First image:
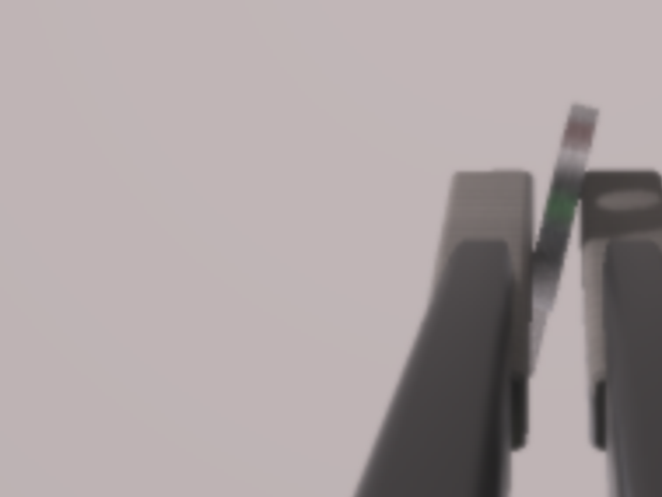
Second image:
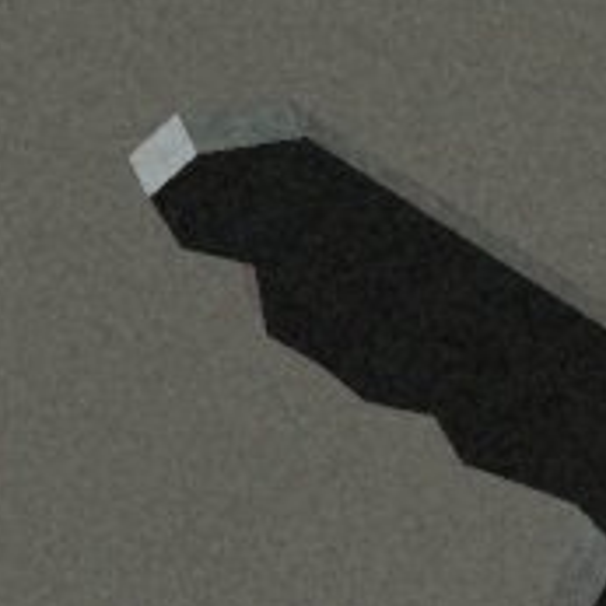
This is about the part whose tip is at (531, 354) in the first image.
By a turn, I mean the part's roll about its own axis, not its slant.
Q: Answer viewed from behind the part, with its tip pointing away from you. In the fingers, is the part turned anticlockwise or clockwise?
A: Clockwise
